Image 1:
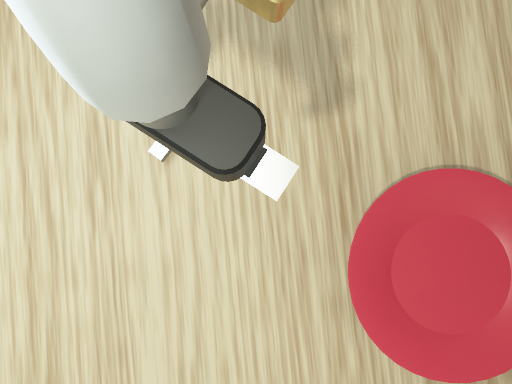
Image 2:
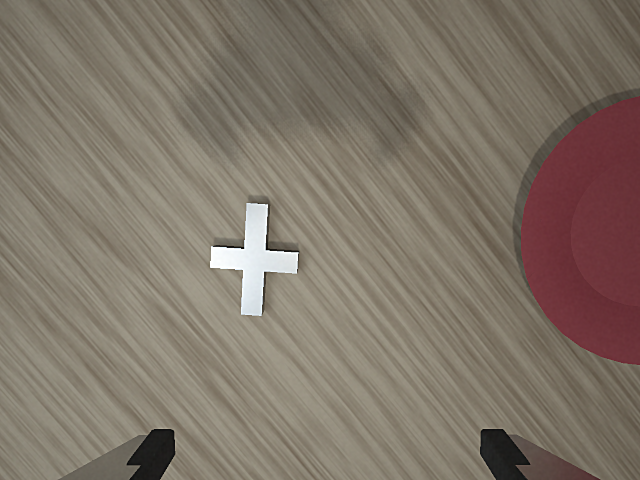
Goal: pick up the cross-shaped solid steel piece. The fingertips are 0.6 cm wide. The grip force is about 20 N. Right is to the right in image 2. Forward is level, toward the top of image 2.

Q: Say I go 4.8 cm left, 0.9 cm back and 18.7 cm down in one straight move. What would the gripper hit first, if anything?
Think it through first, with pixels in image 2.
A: Path of the gripper's tip: [326, 442] to [265, 310]
Height above the table: 21.2 cm to 2.4 cm
Nothing is in the way.
Answer: Nothing
